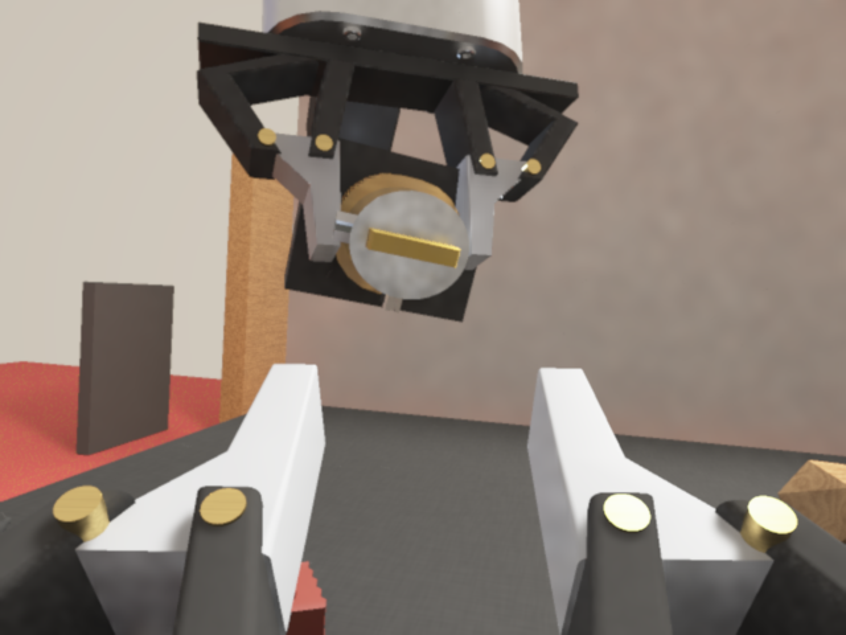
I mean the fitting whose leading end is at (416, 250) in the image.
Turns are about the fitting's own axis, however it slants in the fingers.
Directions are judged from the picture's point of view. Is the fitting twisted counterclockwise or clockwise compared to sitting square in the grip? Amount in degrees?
clockwise, 8°

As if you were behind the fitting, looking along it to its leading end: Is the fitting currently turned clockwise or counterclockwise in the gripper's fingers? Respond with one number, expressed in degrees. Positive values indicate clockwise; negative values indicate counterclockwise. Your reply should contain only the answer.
-8
